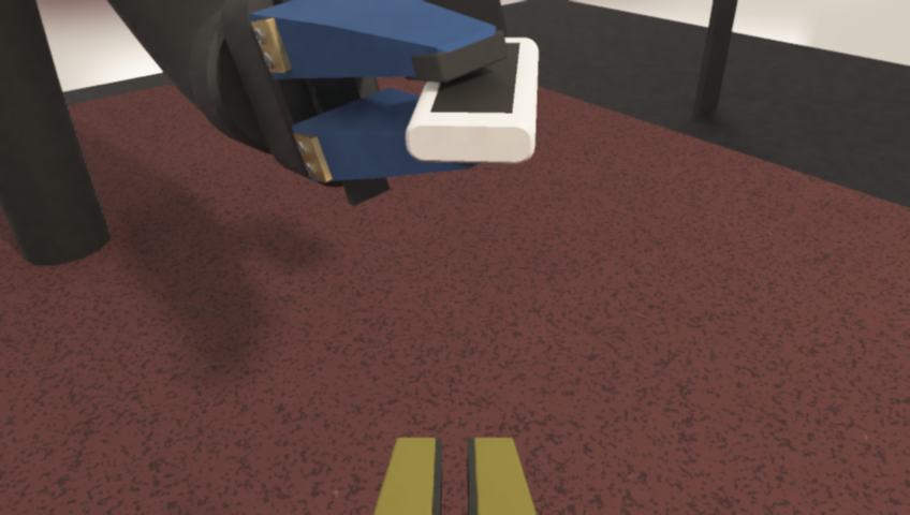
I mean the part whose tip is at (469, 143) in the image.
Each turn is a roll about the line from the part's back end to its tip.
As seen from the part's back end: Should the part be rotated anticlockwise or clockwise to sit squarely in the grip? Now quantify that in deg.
clockwise, 13°
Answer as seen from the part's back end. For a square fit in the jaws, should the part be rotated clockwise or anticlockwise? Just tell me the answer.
clockwise
